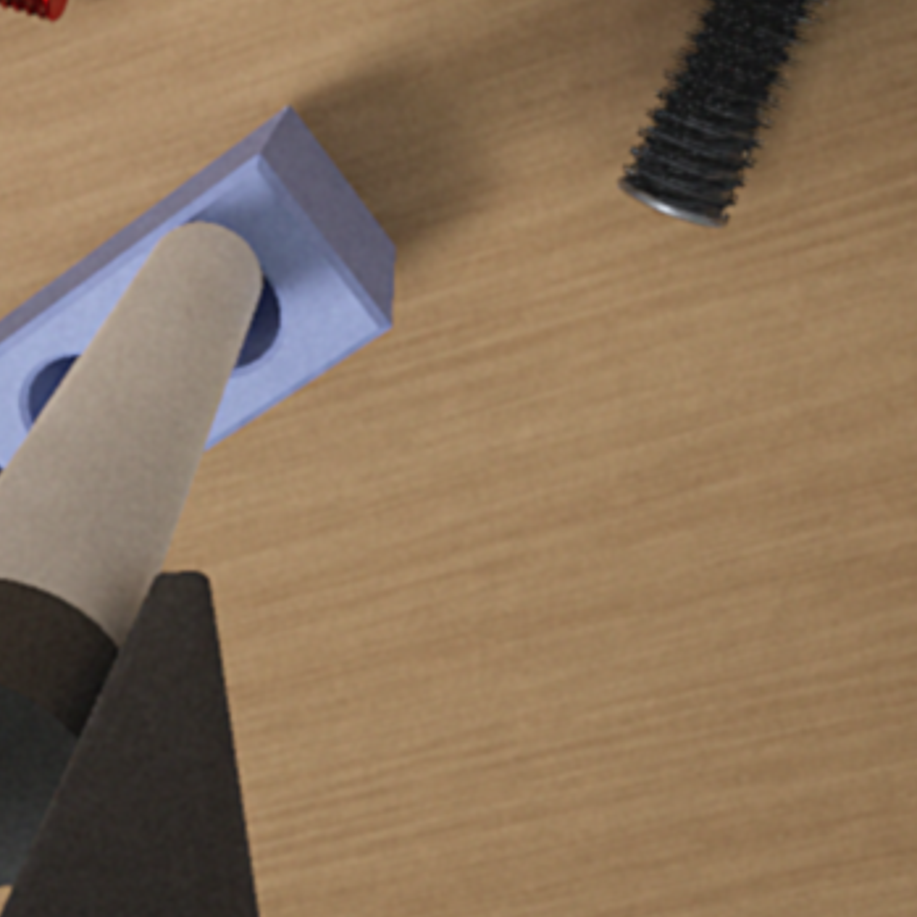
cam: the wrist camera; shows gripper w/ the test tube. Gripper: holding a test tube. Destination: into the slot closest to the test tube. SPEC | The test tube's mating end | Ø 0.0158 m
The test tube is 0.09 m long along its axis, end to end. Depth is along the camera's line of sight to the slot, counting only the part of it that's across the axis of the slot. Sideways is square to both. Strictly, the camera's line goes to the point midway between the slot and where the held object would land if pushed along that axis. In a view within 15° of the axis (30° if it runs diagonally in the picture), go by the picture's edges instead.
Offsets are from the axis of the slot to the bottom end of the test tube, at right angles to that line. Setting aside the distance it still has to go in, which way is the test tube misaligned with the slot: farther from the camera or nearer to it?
Nearer
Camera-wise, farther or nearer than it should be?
Nearer
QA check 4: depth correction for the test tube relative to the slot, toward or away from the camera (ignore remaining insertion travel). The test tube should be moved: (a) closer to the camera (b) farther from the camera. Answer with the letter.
b
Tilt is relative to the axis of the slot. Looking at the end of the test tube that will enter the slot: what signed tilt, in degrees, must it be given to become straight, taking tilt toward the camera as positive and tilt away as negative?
-2.1°
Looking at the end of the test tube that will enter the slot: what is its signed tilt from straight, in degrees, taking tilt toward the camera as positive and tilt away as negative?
2.1°
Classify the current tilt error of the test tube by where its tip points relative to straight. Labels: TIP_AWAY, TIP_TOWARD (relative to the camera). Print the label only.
TIP_TOWARD
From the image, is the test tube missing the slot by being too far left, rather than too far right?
Yes
